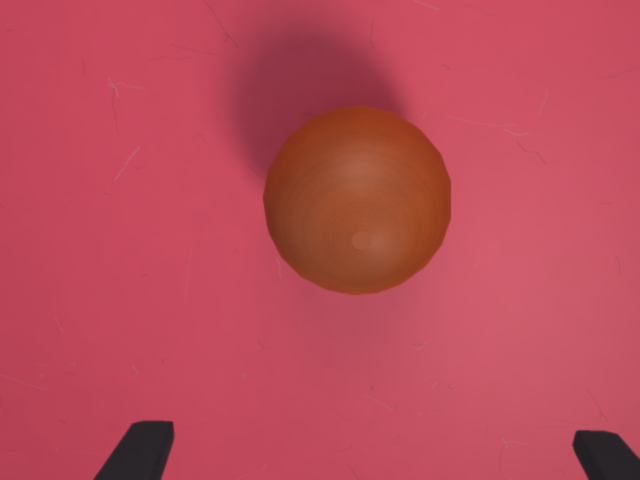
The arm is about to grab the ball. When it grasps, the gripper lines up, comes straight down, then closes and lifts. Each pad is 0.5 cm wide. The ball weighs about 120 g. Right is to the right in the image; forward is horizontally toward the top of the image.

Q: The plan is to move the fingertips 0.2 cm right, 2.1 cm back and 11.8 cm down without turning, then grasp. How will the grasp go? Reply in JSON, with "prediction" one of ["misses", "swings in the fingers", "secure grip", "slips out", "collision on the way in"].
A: {"prediction": "slips out"}

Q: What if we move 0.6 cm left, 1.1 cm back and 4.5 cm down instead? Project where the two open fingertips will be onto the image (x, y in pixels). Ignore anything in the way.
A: (197, 337) and (477, 344)
